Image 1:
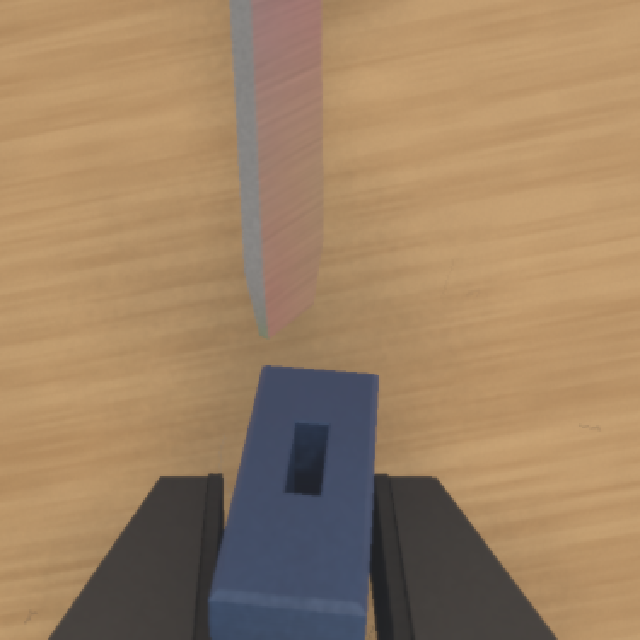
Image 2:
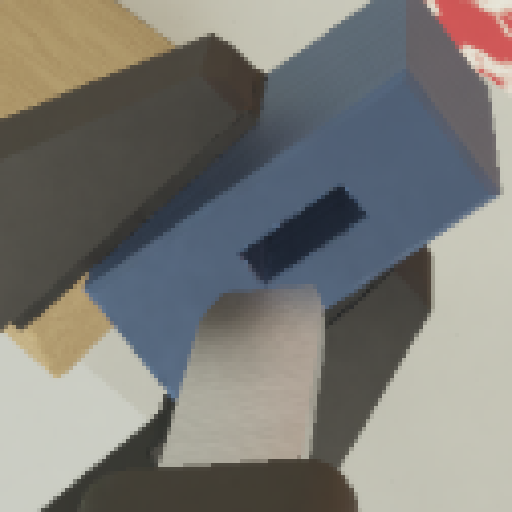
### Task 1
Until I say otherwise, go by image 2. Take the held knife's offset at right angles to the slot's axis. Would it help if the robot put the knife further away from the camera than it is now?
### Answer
Yes

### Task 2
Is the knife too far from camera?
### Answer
No

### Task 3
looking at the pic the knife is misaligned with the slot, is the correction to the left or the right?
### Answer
to the right

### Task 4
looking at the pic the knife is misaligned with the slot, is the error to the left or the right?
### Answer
to the left

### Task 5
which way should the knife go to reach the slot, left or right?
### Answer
right

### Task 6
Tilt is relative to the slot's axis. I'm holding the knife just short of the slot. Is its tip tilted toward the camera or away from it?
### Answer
Away from the camera.

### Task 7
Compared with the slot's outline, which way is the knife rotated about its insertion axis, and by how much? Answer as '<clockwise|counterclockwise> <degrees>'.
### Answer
clockwise 30

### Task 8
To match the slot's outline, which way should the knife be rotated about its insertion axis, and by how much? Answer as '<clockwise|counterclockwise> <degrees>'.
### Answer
counterclockwise 30
